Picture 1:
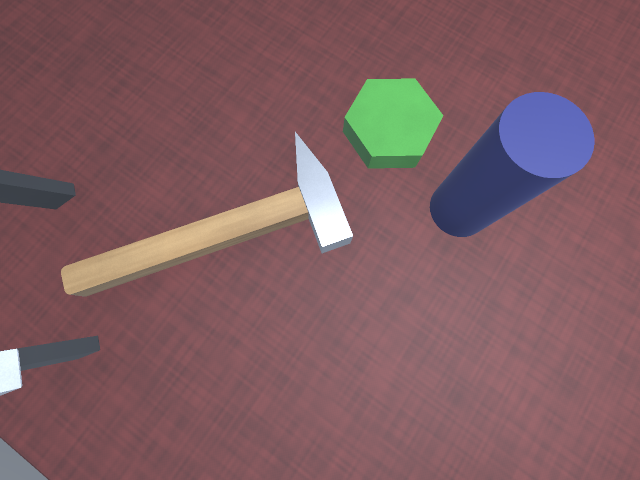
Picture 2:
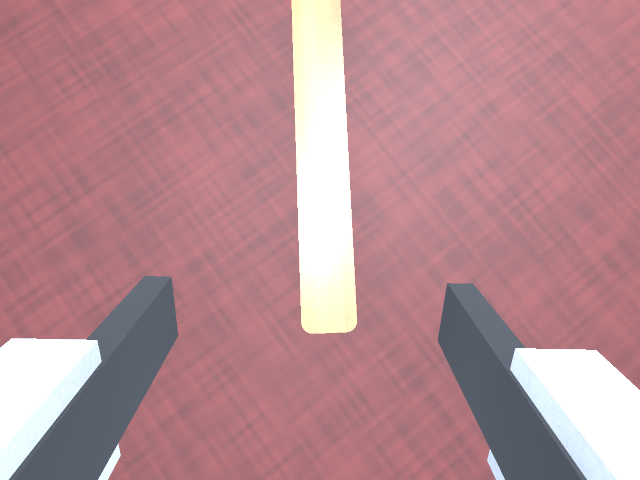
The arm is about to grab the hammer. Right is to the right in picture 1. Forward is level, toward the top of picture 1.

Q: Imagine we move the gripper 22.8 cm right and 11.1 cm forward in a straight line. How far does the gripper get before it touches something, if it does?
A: About 14.9 cm
